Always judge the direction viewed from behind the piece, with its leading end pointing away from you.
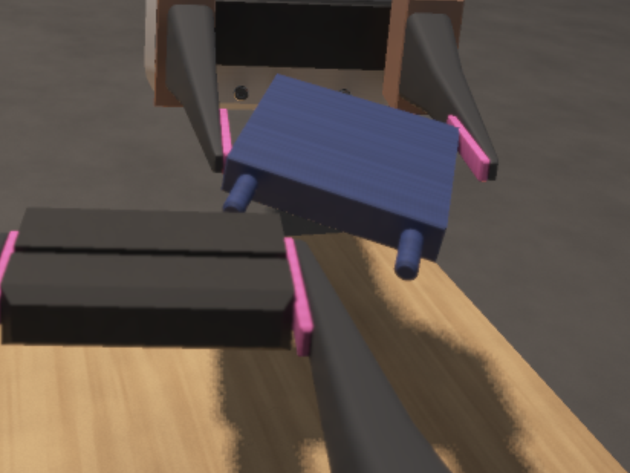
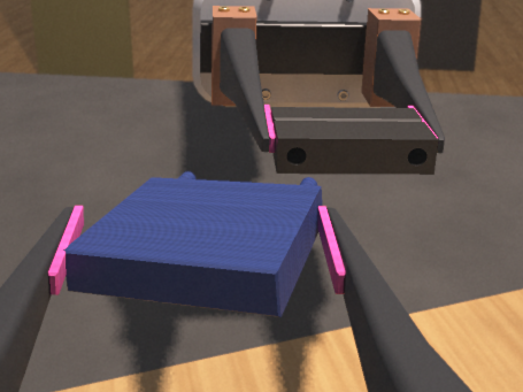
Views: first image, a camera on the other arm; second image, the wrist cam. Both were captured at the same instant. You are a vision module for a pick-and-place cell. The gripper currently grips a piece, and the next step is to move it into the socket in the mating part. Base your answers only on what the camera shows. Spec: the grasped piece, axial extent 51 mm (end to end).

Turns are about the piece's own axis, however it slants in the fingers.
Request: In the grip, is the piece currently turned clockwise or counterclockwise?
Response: Counterclockwise
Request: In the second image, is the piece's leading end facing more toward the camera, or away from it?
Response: Away
